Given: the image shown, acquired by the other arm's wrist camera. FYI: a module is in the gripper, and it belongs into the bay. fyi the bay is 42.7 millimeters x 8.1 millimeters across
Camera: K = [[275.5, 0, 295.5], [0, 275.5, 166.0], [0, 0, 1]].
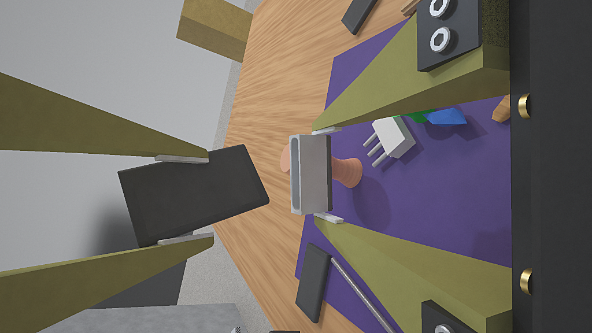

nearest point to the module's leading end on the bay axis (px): [267, 175]
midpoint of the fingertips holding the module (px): [208, 197]
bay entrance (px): [295, 174]
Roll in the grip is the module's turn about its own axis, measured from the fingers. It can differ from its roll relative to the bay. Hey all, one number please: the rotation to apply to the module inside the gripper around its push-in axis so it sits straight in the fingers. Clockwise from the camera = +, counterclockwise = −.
18°
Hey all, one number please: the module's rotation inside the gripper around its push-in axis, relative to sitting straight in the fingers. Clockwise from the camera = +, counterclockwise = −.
-18°
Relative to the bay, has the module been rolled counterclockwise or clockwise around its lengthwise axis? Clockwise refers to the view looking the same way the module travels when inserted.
counterclockwise
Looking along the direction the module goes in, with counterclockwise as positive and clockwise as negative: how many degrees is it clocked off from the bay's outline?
28°
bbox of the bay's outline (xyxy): [290, 138, 299, 210]
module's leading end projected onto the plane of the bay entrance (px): [281, 171]
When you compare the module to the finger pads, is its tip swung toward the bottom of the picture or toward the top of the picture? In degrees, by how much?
13° up
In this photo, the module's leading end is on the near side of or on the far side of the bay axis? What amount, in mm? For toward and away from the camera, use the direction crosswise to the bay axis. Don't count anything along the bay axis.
17 mm to the far side
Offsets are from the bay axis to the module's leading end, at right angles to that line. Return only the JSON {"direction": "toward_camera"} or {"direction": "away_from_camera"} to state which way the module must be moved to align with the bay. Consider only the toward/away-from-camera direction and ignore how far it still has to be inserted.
{"direction": "toward_camera"}
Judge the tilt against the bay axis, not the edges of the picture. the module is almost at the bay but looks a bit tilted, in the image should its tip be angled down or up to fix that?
its tip should be angled down.
